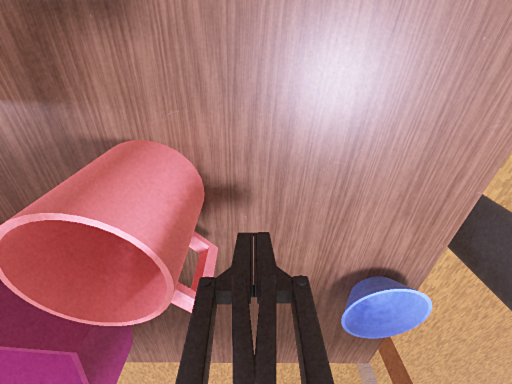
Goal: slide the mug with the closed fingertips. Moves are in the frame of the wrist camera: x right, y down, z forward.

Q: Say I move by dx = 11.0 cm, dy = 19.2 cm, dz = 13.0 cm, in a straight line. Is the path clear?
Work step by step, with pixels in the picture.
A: Path of the gripper's tip: (253, 238) to (348, 380)
Height above the table: 5.8 cm to 5.1 cm
Nothing is in the way.
Answer: Yes.
